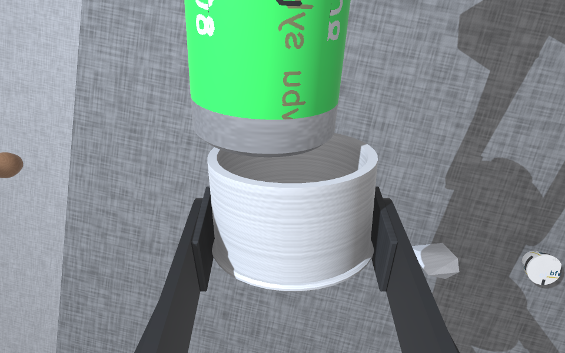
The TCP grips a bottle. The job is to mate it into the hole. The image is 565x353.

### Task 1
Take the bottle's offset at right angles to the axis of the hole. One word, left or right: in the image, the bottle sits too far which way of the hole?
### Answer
left
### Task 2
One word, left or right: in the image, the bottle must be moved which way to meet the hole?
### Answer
right
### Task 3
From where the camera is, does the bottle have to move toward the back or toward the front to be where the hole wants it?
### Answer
front
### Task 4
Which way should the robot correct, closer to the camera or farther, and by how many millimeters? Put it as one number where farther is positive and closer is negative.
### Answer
-9 mm
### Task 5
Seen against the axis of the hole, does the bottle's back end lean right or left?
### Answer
Right
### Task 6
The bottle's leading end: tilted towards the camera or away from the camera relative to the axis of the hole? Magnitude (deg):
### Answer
Away, 5°
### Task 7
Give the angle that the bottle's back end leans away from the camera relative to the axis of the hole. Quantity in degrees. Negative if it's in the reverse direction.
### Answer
-5
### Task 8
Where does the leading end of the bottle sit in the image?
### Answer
(264, 129)
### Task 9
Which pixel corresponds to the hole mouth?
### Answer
(292, 152)
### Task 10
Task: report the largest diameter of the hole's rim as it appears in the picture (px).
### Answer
151 px
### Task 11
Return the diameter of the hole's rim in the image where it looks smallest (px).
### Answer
52 px
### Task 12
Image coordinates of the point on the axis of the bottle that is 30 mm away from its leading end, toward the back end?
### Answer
(267, 33)
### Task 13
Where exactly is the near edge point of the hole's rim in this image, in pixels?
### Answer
(295, 183)
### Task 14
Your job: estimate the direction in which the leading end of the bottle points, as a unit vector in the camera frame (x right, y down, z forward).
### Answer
[-0.05, 0.88, 0.47]
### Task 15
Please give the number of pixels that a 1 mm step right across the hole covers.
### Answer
3.2
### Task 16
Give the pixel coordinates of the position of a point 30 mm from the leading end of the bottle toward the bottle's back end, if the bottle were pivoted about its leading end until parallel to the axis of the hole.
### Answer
(261, 32)
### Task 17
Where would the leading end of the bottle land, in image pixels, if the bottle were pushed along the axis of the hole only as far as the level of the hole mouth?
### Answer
(264, 144)
